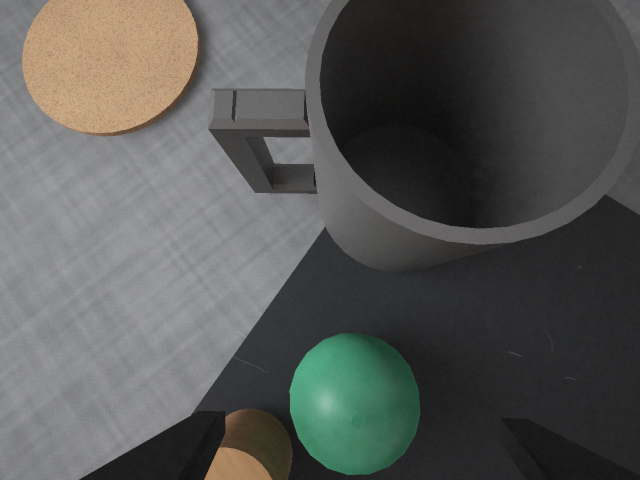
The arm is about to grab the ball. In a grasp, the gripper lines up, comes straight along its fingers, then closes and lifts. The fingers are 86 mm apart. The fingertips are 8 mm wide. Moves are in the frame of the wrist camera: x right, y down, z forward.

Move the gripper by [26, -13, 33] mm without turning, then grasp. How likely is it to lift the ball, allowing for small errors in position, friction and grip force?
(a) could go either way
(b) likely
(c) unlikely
c

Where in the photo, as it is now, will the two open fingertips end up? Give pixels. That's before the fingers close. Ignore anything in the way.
[310, 348] and [521, 352]

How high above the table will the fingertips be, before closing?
22 mm

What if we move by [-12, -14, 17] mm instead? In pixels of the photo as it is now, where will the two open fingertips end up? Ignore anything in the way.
[206, 361] and [442, 365]
